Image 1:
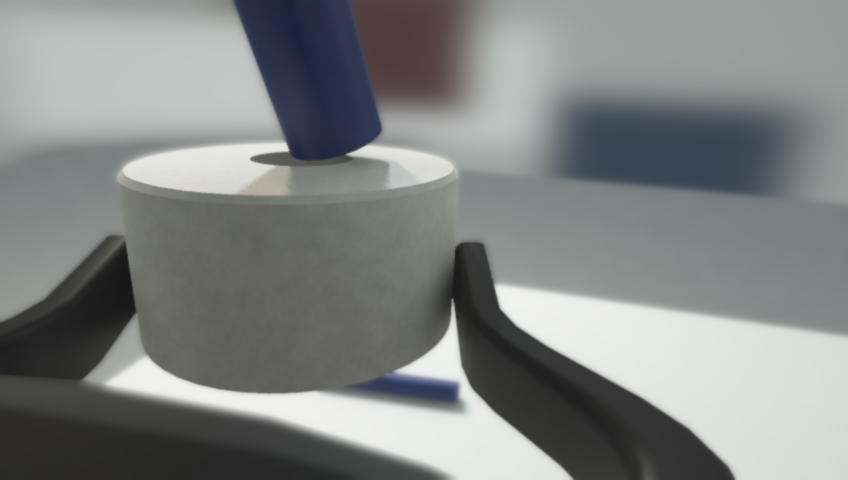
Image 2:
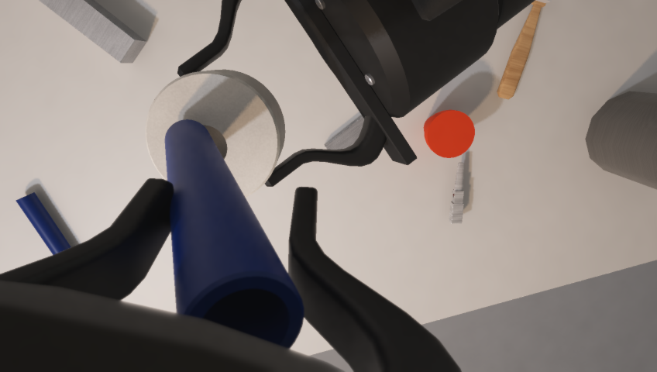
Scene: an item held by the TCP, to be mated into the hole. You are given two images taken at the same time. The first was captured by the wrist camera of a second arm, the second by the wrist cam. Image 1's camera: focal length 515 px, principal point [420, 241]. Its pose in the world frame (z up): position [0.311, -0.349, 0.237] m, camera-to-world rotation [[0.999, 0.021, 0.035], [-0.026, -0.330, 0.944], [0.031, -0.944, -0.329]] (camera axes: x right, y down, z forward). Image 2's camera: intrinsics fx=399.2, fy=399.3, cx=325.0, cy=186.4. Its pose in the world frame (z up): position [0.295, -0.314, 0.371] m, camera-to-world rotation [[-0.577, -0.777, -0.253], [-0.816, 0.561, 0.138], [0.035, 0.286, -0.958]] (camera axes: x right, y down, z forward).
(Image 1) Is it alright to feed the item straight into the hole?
No. Swing the item's rear end 16° right and 14° away from the camera, pivoting on its tip. Shift the item 5.6 mm left and 1.7 mm towards the camera. Then slide it straight in.
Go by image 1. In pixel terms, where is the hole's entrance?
[302, 158]
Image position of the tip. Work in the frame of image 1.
[336, 138]
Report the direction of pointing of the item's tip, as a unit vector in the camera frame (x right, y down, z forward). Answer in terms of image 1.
[0.20, 0.81, 0.55]
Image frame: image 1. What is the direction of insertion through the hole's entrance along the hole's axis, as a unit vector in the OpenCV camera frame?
[-0.03, 0.95, 0.30]
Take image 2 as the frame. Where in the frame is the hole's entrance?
[205, 147]
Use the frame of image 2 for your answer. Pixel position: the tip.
[188, 141]
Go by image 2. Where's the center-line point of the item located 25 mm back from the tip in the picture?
[193, 158]
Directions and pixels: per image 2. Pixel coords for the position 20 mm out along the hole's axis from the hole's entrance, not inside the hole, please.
[188, 159]
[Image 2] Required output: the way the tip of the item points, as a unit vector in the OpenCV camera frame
[-0.37, -0.32, 0.87]
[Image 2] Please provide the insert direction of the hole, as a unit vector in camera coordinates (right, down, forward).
[-0.01, -0.30, 0.95]
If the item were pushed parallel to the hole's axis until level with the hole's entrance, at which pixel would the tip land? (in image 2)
[190, 139]
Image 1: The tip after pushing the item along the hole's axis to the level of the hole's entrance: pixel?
[336, 156]
